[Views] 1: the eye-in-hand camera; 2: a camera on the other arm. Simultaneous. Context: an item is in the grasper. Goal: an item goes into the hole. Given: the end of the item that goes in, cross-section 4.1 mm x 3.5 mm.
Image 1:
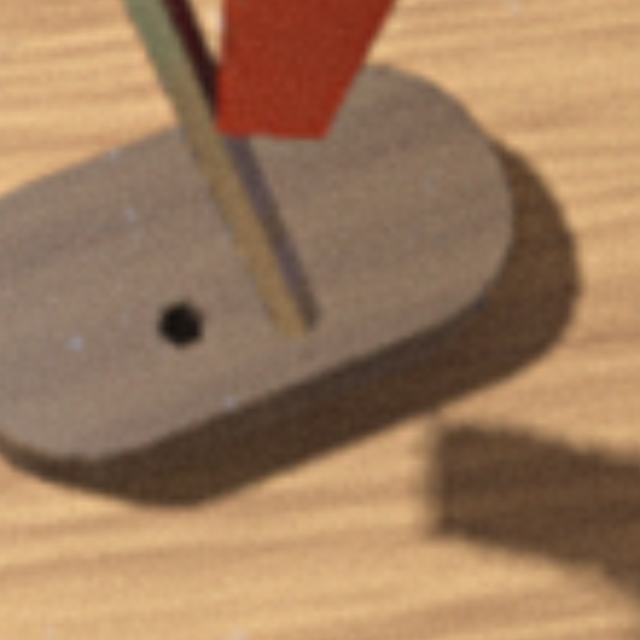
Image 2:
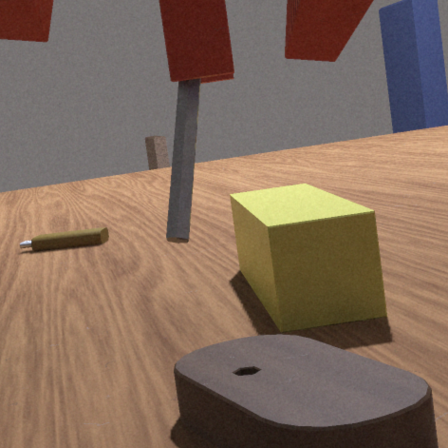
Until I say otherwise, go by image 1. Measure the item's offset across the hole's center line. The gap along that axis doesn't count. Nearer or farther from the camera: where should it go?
farther
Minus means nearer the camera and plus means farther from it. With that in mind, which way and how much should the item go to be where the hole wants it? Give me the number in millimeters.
+6.5 mm
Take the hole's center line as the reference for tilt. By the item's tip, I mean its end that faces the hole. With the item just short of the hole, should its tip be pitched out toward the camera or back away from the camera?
Back away from the camera
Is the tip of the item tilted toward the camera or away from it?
toward
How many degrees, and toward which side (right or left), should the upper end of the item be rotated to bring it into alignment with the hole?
22° to the right
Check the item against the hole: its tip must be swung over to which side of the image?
Left
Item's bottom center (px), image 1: (296, 319)
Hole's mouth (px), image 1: (183, 324)
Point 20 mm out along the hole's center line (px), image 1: (198, 237)
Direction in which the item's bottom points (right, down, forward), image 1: [0.33, 0.47, 0.82]
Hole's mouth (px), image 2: (246, 371)
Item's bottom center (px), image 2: (177, 241)
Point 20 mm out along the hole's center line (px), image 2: (231, 256)
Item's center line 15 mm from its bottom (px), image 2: (184, 151)
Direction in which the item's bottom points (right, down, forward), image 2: [-0.07, 0.97, -0.25]
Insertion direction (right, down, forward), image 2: [0.14, 0.99, 0.09]
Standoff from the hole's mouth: 24.8 mm
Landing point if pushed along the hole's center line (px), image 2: (198, 390)
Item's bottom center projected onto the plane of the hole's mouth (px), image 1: (263, 416)
